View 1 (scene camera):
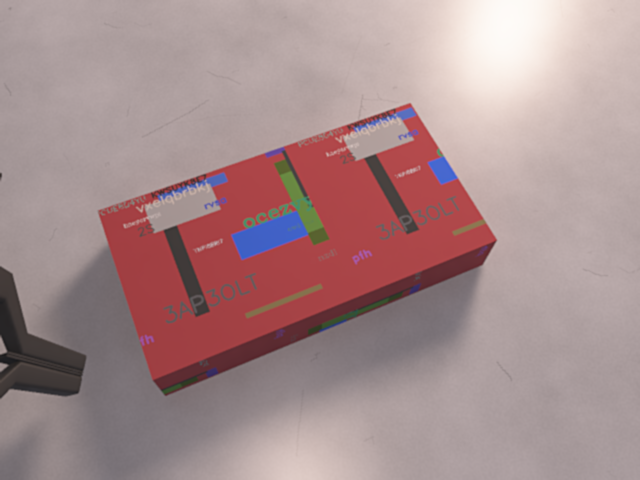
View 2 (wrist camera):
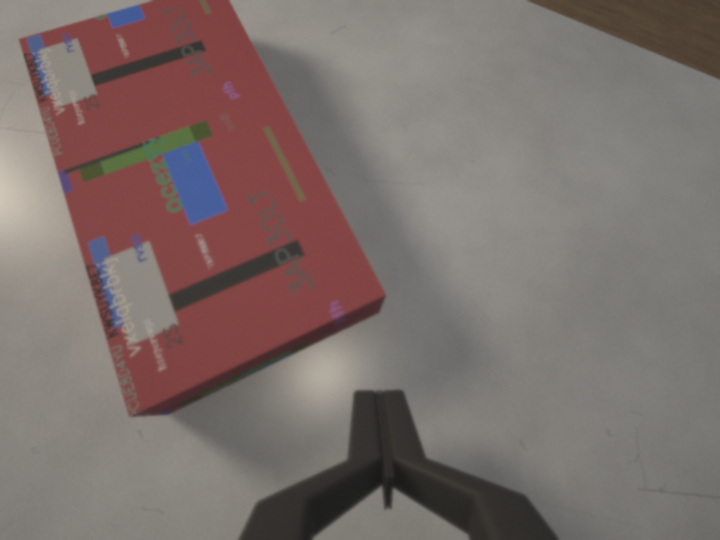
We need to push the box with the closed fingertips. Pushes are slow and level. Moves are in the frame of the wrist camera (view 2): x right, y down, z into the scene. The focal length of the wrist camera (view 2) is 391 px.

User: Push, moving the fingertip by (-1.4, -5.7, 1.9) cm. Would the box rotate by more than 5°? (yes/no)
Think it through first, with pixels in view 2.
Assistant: The push goes from (378, 404) to (333, 215).
In view 2, it goes mostly up.
The center of mass is at (196, 174). Projected to the push's height, it's at (192, 167).
The push's line passes right of the center of mass.
Pushing up, right of the center of mass, turns it counterclockwise.
Answer: yes

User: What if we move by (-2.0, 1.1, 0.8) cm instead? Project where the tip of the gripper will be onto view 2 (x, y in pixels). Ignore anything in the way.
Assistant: (310, 432)

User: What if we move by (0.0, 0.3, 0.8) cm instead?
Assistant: (377, 405)
